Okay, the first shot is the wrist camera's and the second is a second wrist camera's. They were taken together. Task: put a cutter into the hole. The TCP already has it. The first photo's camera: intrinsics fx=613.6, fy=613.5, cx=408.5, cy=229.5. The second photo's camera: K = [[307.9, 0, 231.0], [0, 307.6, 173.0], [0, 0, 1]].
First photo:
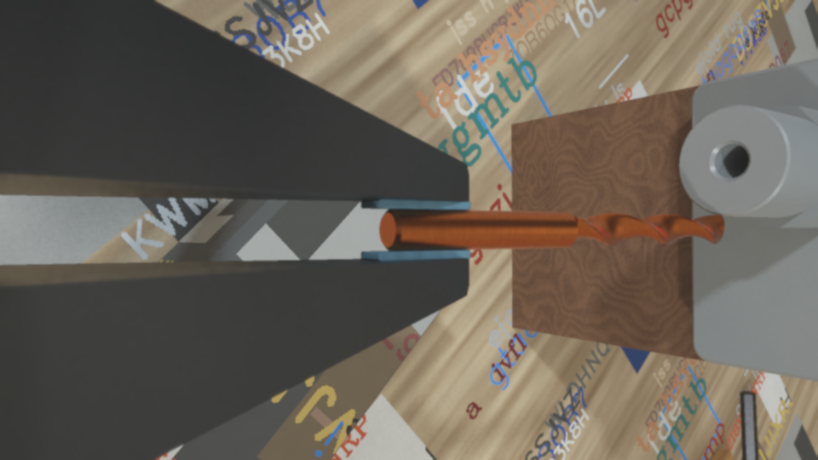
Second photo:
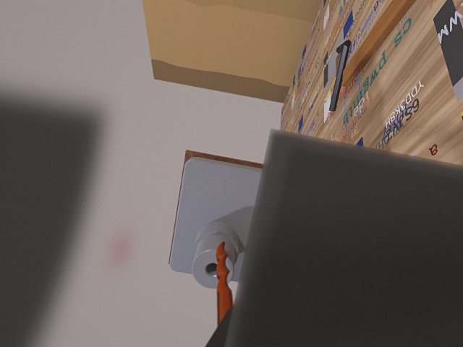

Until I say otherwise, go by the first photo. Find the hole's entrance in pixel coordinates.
[729, 160]
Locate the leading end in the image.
[718, 229]
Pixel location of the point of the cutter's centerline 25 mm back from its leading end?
[625, 229]
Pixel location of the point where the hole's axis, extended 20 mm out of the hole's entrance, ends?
[665, 152]
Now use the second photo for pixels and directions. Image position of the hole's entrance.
[212, 269]
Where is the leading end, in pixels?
[221, 246]
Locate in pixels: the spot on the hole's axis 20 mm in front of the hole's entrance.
[209, 294]
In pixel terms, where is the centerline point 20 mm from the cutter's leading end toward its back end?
[223, 268]
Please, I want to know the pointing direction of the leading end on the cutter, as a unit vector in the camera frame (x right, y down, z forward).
[-0.06, -0.21, 0.98]
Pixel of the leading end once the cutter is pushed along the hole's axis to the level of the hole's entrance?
[221, 246]
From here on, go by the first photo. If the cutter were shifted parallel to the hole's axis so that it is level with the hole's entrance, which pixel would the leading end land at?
[718, 229]
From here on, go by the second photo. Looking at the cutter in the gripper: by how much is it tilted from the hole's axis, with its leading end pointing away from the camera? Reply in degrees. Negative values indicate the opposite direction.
-0.2
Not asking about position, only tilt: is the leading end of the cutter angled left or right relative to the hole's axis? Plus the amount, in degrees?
4.3° left
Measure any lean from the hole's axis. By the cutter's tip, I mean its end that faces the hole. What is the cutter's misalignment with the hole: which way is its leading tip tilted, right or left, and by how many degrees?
Left, 4.3 degrees
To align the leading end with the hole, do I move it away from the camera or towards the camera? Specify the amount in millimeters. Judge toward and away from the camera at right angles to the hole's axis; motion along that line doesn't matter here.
12.3 mm away
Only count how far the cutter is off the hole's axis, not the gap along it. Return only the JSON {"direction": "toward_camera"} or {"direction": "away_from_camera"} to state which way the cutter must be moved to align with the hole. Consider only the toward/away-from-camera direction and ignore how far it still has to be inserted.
{"direction": "away_from_camera"}
